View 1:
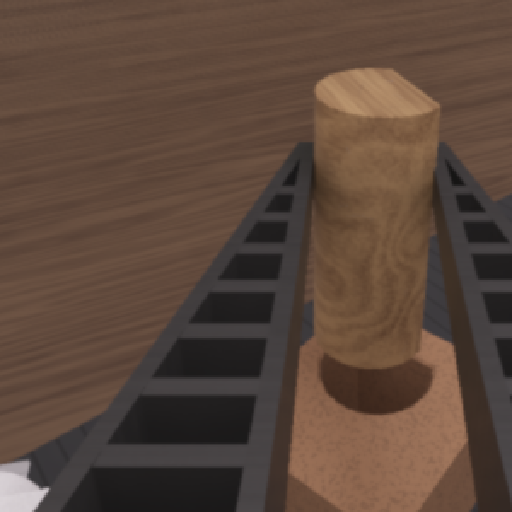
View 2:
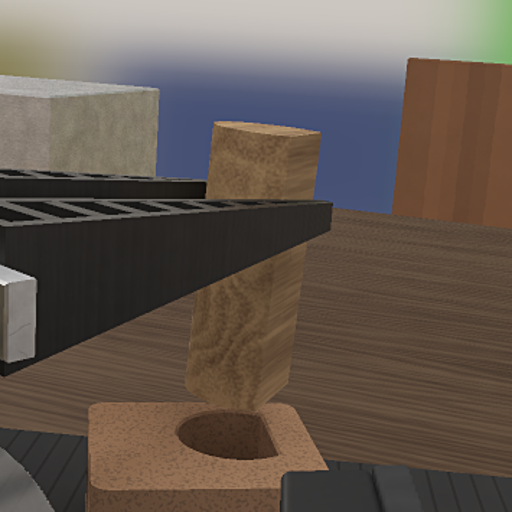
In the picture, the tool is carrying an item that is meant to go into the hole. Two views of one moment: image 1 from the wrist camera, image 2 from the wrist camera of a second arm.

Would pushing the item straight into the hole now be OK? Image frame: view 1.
No. Swing the item's upper end 3 degrees closer to the camera, pivoting on its tip. Twist it 31 degrees counterclockwise, as seen from its upper end. Move the item 1.9 mm right and 3.1 mm closer to the camera. Then guide it straight in.
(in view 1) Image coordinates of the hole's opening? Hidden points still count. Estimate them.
(376, 366)
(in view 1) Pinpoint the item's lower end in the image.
(370, 327)
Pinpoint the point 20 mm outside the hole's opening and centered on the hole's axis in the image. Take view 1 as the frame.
(377, 315)
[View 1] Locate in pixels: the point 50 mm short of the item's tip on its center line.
(377, 180)
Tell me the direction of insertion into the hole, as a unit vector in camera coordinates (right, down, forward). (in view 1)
[0.00, 0.90, 0.44]
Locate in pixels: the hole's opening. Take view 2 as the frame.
(236, 433)
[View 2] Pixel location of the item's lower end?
(242, 388)
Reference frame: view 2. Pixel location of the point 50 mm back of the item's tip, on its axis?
(262, 222)
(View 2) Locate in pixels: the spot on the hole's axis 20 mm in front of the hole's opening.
(240, 368)
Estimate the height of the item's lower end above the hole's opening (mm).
12.6 mm
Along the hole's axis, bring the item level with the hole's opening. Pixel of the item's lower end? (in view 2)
(239, 428)
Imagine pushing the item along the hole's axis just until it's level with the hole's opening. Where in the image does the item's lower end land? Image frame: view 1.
(370, 358)
